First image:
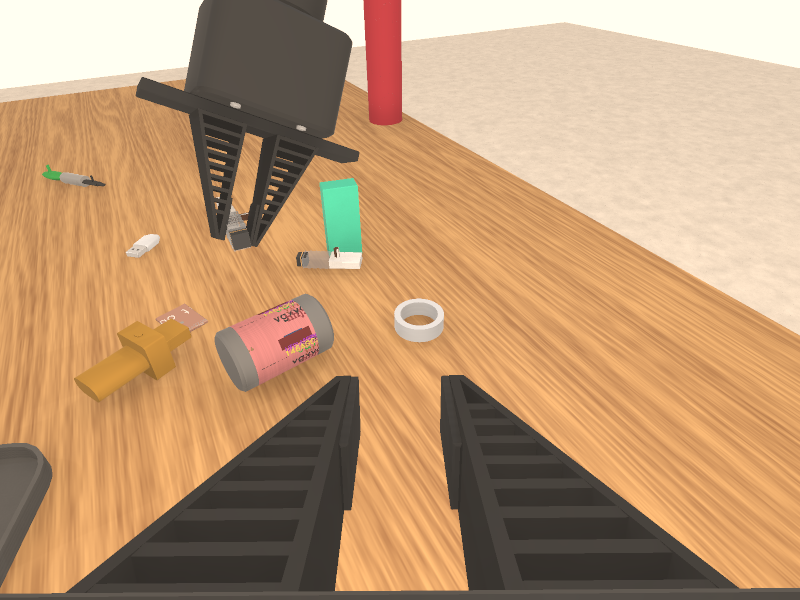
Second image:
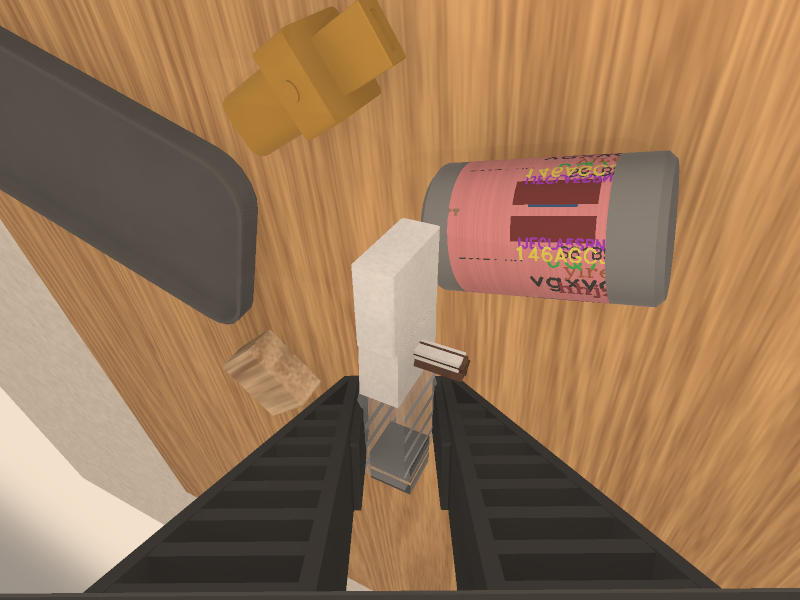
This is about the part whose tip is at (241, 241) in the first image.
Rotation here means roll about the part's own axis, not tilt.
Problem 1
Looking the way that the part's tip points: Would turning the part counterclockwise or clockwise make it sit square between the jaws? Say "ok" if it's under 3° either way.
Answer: counterclockwise
